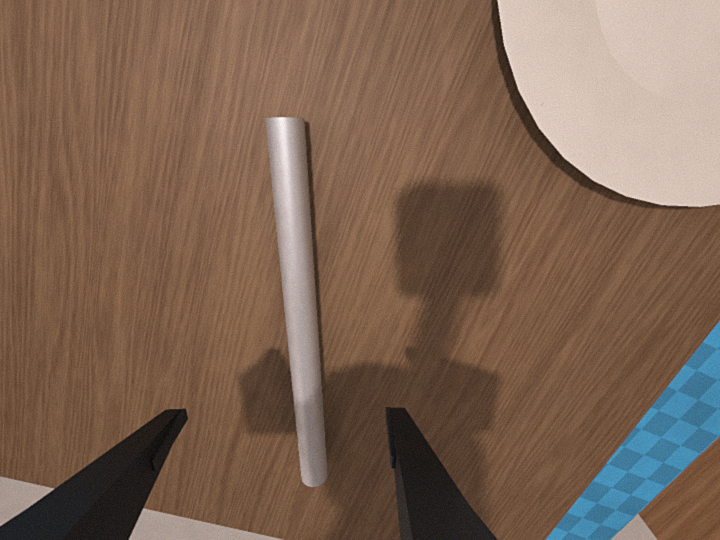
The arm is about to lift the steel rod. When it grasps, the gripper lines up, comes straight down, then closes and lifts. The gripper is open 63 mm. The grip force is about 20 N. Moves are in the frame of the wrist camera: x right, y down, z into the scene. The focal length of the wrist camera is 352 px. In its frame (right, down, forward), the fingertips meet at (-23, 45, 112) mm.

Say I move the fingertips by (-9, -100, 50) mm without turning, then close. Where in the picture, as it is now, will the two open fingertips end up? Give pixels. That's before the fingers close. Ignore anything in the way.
(221, 152) and (358, 151)

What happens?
It swings in the fingers, since they grip too far from its center of mass.
